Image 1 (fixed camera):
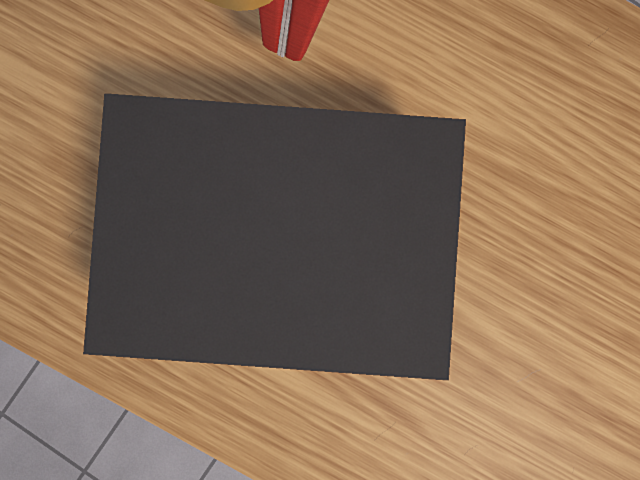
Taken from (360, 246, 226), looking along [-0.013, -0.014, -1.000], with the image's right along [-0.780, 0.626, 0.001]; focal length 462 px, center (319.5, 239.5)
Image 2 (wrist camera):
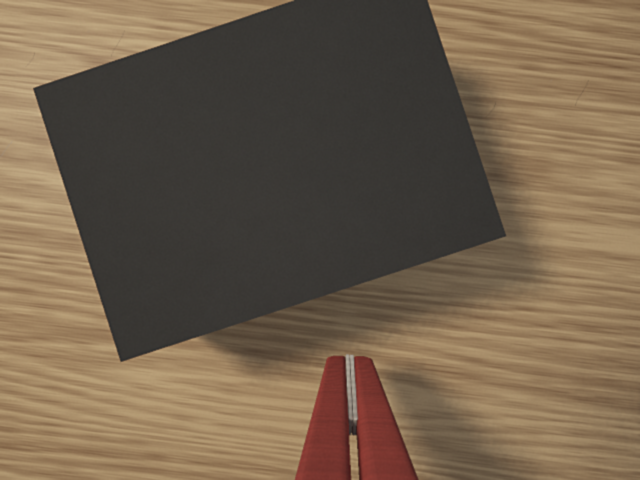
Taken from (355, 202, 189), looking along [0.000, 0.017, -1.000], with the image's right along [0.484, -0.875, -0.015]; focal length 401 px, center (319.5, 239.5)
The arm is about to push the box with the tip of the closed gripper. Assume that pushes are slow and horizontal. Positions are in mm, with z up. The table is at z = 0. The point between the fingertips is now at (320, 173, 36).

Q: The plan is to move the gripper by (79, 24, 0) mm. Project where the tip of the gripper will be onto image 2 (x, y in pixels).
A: (395, 149)

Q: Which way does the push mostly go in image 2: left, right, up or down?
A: up

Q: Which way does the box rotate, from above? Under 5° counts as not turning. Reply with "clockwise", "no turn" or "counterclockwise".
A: counterclockwise

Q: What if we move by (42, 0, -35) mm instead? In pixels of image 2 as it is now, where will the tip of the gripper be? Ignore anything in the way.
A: (388, 260)

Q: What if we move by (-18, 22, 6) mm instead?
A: (274, 381)

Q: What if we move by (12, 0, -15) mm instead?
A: (360, 327)

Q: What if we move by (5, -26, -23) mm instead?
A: (404, 364)
